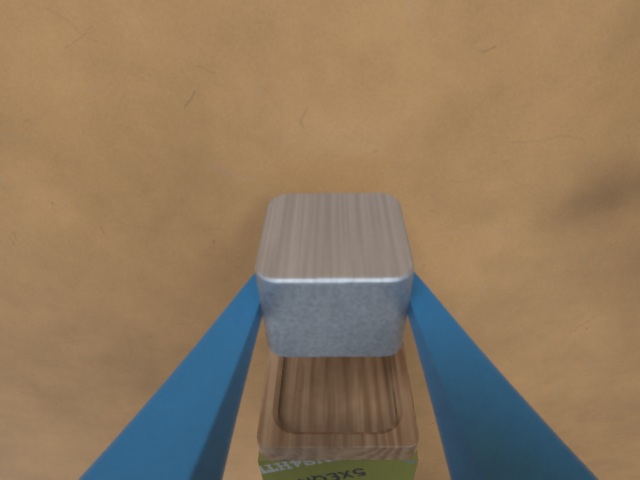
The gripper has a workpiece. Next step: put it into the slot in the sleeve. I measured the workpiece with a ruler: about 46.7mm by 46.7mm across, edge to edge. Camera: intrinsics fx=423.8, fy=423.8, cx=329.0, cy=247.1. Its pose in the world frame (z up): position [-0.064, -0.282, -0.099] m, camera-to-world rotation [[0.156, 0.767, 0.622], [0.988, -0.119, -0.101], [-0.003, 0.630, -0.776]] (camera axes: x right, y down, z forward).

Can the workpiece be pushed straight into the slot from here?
Yes. It's lined up and straight, so push it straight in.

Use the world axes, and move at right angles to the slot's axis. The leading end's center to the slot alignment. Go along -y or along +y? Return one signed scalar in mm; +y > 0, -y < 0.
0.7

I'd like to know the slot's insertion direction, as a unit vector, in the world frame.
[0.99, -0.14, 0.00]

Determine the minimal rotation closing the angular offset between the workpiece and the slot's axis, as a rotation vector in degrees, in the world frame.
[0, 0, 0]

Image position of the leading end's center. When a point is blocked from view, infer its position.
(334, 306)

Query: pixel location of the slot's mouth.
(336, 375)

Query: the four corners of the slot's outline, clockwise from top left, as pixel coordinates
(285, 331), (387, 331), (400, 429), (275, 429)

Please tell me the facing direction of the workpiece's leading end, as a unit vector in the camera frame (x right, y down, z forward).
[0.01, 0.78, 0.63]

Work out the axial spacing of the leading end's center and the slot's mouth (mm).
44.9 mm

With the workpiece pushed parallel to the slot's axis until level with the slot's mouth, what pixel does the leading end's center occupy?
(335, 376)

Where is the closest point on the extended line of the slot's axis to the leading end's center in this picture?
(336, 305)
